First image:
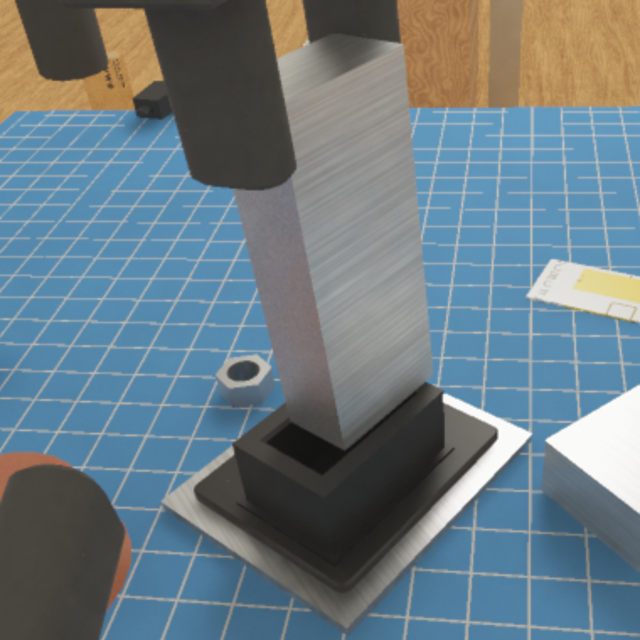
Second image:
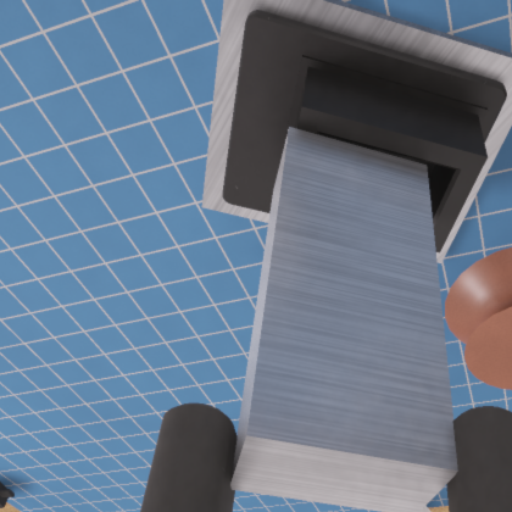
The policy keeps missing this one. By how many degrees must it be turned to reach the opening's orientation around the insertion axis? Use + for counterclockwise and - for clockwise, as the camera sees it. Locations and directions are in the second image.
2°
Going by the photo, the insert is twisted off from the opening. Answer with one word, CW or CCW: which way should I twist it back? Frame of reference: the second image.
CCW
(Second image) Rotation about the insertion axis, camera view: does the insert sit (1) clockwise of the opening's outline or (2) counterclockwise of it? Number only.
1
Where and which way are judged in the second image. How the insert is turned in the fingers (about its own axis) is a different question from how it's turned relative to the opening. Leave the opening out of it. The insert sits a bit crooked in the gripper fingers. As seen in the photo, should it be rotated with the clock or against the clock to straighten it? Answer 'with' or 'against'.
against
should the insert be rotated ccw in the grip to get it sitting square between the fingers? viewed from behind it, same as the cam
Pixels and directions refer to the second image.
yes
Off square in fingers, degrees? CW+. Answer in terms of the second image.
+17°
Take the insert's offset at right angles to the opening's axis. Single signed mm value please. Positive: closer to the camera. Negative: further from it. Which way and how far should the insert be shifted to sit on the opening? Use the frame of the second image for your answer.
-3.1
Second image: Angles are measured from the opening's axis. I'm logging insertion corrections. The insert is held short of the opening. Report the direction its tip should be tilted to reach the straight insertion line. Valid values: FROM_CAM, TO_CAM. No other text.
FROM_CAM
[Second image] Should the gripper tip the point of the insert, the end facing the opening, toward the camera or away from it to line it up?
Away from it
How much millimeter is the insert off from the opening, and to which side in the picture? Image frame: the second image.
7.9 mm to the left
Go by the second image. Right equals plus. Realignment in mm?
7.9 mm
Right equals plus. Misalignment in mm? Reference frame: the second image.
-7.9 mm
